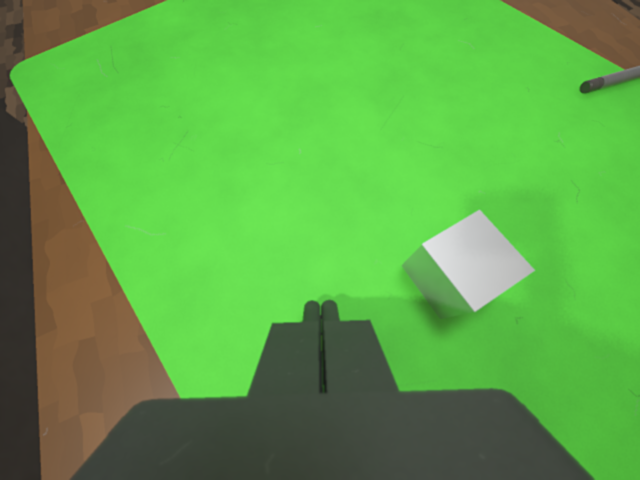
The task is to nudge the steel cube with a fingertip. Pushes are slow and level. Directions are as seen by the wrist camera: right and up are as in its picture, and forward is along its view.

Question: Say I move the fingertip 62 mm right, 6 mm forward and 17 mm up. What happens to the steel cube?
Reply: It slides along with almost no turn.

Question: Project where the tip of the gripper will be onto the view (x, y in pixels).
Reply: [431, 280]

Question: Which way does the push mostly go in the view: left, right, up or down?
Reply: right

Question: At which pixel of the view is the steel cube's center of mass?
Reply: [458, 267]

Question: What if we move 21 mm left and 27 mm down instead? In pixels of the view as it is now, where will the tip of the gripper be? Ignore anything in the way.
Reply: [282, 363]
